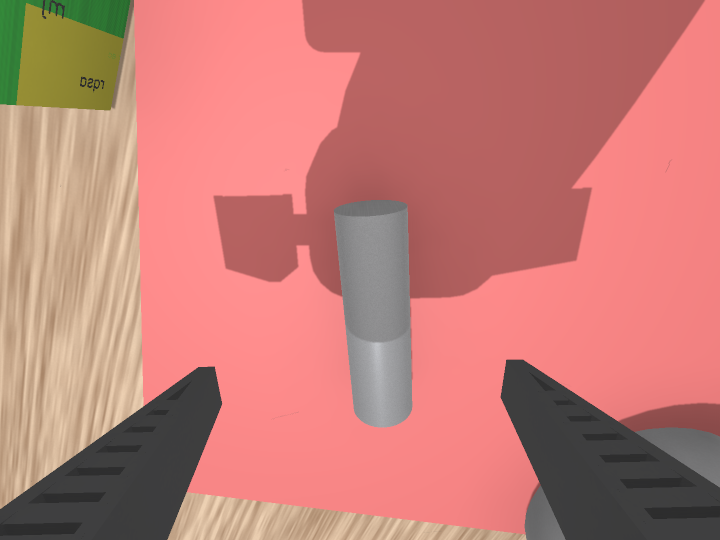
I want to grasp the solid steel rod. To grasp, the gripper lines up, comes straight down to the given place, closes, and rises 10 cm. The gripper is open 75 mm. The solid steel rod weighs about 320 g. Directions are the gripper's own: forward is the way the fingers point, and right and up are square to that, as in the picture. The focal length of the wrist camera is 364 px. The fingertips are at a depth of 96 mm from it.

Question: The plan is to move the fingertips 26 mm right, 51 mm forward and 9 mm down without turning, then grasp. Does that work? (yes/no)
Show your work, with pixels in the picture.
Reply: Open fingertips: (330, 318) and (517, 314)
Their height above the table: 6 mm
Way in: clear.
The fingers overlap it by 19 mm from their tips.
Width at the pads: 24 mm
Once gripped, the pads press on it head-on.
Weight: about 320 g
Center of mass: (377, 317), 4 mm horizontally from the middle of where it's gripped
The pads can hold that.
Answer: yes

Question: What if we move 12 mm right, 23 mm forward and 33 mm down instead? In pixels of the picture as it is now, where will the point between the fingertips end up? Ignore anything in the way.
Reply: (397, 415)

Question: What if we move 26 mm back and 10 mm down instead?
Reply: (364, 506)

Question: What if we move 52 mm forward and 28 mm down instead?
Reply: (359, 354)

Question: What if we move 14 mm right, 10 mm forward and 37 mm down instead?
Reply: (404, 453)

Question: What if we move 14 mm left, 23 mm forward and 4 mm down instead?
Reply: (317, 346)

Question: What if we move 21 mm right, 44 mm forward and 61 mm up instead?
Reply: (421, 128)

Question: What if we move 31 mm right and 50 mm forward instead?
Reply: (437, 296)
